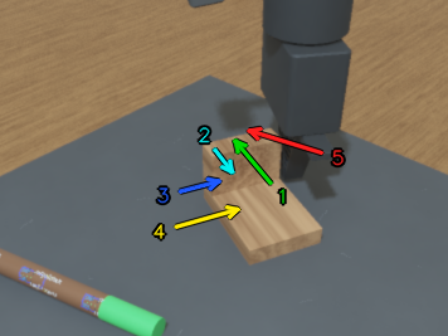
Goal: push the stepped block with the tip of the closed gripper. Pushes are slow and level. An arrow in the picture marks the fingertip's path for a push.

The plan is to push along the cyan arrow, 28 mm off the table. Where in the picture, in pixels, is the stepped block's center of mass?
(253, 193)

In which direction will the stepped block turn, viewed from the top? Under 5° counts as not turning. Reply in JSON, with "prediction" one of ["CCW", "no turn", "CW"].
{"prediction": "CCW"}
